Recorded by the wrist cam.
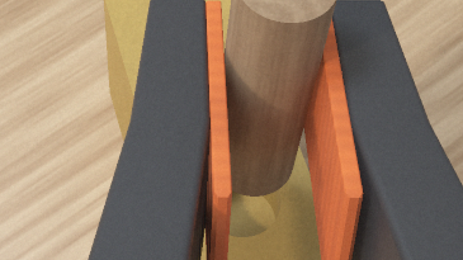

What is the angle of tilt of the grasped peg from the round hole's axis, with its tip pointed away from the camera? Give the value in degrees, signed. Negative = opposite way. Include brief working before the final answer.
If it were straight, the grasped peg would be seen about 27° from end-on
It's seen about 29° from end-on
Its rear end leans 29 - 27 = 2° away from the camera, so its tip points towards the camera
Answer: -2
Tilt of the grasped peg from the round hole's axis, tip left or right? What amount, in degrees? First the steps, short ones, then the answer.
Tip at [252, 158]
30 mm back along its center line: [274, 43]
If it were straight, that would be at [269, 50]
The difference has a component of 4.1 px right
At about 8.03 px/mm, that's 4.1 / 8.03 = 0.5 mm
Its rear end leans asin(0.5 / 30) = 1° that way, so its tip points left
Answer: 1° left
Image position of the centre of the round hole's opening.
[241, 199]
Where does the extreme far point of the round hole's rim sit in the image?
[246, 163]
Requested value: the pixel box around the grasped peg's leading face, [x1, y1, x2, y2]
[210, 122, 293, 196]
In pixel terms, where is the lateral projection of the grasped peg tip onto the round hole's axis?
[247, 158]
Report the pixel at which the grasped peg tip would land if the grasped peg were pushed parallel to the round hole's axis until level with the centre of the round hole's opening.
[245, 199]
